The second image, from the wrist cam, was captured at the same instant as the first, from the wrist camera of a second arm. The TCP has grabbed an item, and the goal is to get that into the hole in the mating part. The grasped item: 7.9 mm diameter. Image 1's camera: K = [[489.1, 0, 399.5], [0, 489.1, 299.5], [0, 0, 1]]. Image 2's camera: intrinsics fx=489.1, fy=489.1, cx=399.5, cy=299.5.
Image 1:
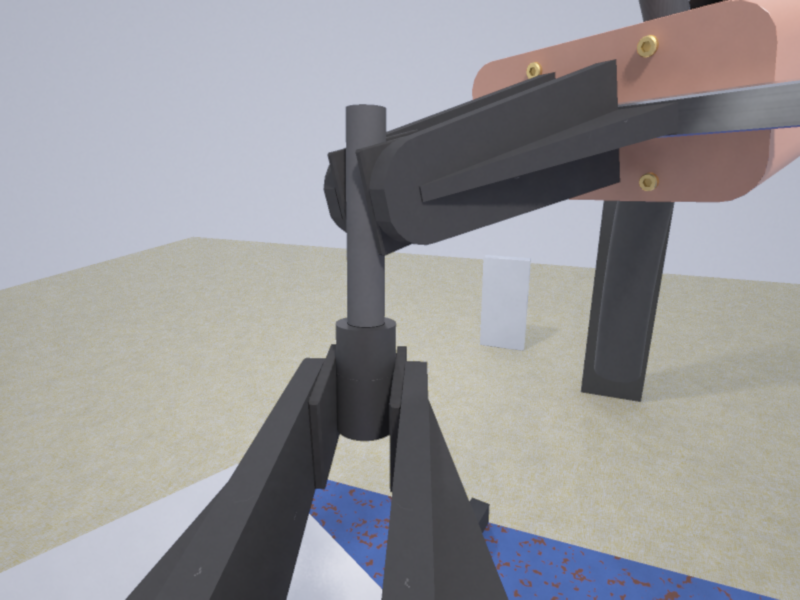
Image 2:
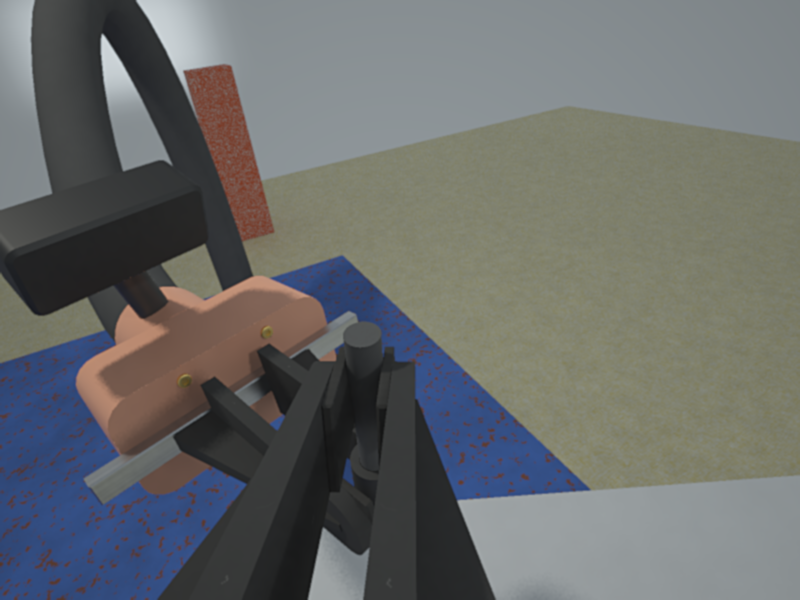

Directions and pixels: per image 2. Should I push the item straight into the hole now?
Yes. It's lined up and straight, so slide it straight in.
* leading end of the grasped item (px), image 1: (366, 322)
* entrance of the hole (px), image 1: (366, 322)
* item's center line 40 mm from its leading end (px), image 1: (366, 122)
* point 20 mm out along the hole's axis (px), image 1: (366, 227)
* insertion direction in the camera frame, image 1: [-0.01, 0.98, 0.21]
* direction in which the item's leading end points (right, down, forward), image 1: [-0.01, 0.98, 0.21]
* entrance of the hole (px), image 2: (374, 457)
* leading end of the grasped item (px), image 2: (374, 457)
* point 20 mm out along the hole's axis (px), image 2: (369, 407)
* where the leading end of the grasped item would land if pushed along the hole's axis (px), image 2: (374, 457)
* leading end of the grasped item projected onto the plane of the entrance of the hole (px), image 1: (366, 322)
